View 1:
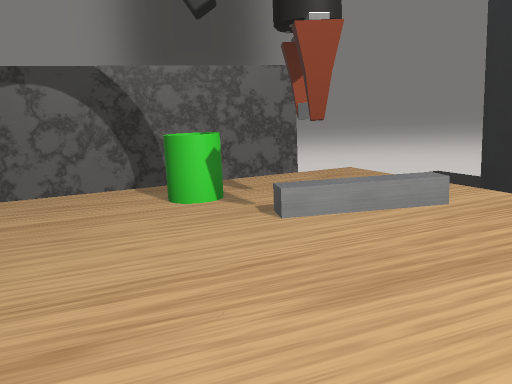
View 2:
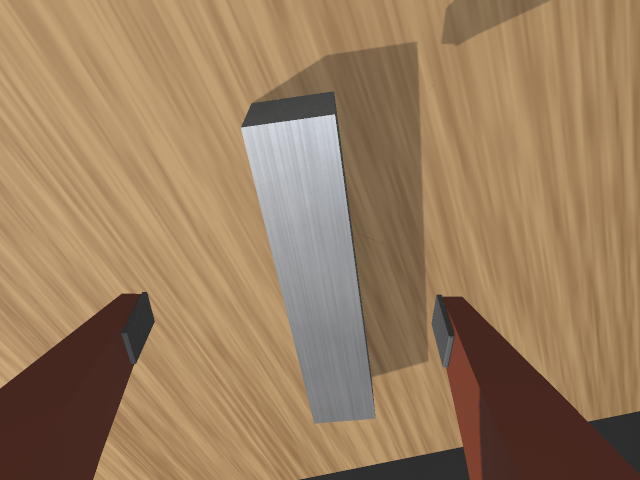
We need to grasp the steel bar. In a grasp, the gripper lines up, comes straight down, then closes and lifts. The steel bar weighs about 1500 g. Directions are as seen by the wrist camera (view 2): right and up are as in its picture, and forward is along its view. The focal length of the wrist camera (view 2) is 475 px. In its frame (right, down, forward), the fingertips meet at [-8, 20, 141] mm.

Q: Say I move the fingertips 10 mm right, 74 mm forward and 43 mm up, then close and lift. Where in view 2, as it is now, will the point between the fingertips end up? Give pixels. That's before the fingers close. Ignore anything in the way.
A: [323, 189]

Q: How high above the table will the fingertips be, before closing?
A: 8 mm

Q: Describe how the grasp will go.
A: It swings in the fingers, since they grip too far from its center of mass.

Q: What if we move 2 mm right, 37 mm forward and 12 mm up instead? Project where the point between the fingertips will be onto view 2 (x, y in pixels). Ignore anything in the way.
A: [303, 262]

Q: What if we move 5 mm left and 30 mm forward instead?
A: [283, 295]

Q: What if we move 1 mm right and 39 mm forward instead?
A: [300, 293]

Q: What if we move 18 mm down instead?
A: [292, 369]

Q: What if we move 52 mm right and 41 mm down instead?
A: [466, 445]

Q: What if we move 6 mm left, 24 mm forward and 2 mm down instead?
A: [277, 302]

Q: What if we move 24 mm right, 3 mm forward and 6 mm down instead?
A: [370, 325]
